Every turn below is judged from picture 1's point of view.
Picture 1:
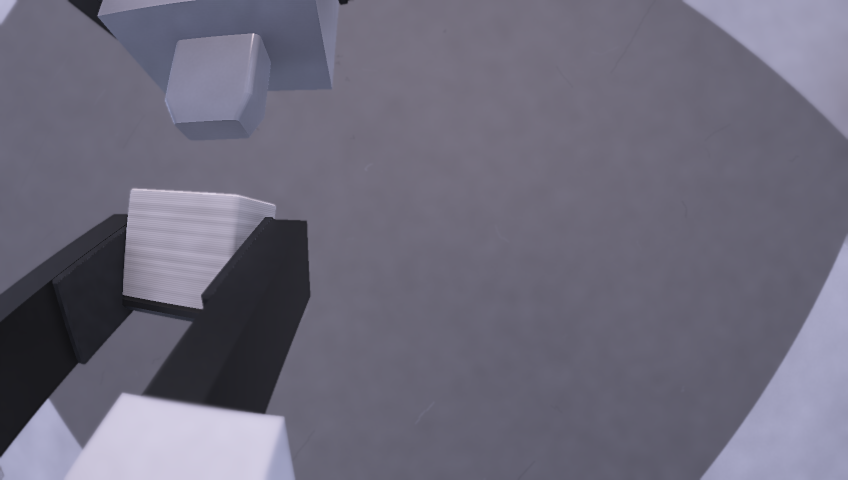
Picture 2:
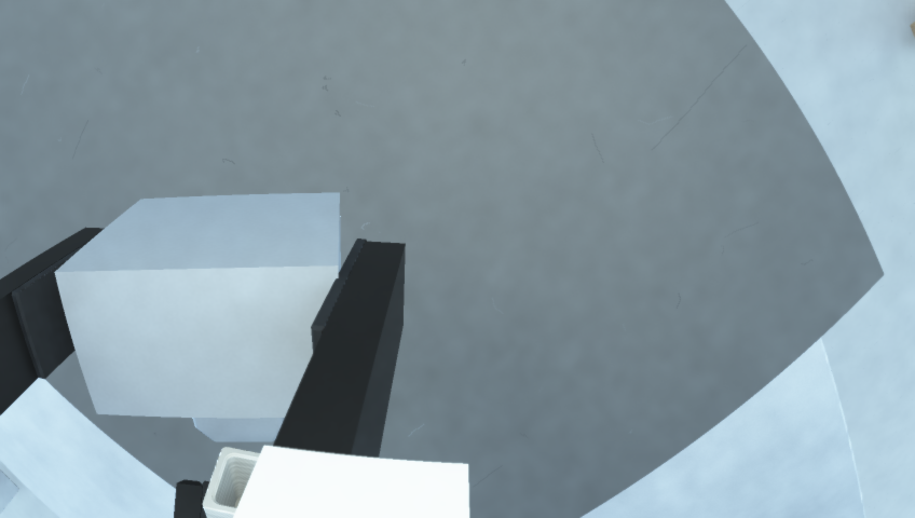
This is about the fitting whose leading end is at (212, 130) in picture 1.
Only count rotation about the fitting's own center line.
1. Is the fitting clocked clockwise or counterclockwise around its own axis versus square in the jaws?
clockwise
